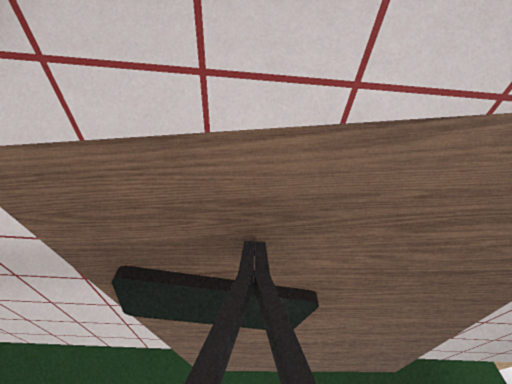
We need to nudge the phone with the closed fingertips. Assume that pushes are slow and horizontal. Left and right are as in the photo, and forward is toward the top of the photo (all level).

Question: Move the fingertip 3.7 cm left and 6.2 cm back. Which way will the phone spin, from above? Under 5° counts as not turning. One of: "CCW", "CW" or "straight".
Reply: CCW
